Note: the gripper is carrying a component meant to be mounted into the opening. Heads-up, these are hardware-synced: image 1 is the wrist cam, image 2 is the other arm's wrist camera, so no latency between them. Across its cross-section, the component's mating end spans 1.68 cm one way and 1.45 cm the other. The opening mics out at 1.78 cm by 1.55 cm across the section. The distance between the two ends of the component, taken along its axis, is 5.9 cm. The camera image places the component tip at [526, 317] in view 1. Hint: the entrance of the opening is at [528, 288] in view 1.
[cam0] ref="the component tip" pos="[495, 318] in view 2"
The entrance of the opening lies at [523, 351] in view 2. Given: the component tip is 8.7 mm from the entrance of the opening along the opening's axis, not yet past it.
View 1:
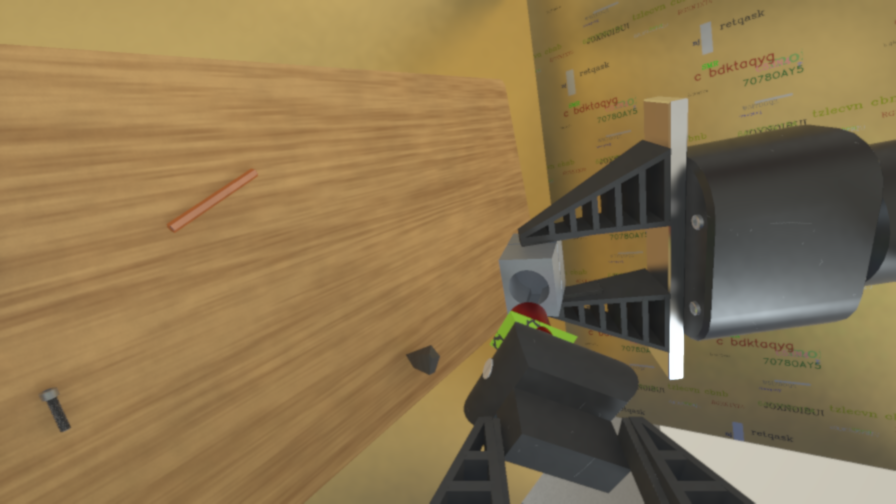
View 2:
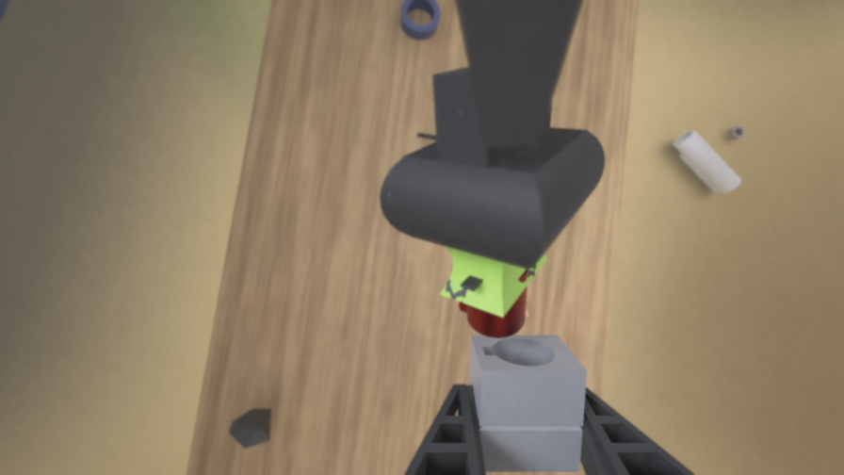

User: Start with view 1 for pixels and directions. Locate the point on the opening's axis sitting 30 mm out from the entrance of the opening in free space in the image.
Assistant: [511, 335]

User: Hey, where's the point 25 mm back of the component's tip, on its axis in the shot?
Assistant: [539, 365]

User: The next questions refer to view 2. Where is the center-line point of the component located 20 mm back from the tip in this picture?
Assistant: [497, 250]

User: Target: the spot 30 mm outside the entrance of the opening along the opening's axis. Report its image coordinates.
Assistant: [528, 235]

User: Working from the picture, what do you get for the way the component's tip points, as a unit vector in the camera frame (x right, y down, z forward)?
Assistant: [0.07, 0.88, 0.48]

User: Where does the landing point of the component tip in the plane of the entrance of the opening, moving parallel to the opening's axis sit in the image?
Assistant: [494, 351]

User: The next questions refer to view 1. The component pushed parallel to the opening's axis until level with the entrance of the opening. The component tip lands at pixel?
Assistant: [530, 305]

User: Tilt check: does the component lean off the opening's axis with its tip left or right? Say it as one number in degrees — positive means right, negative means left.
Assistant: -19

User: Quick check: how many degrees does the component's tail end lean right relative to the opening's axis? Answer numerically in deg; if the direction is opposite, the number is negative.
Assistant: 19

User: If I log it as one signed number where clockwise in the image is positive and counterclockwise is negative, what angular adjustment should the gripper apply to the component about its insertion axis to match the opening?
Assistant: -36°

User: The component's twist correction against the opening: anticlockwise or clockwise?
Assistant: The twist correction is anticlockwise.

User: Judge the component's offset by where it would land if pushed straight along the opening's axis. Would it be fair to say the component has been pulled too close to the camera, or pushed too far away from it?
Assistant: pushed

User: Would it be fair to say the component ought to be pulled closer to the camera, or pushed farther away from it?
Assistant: pulled
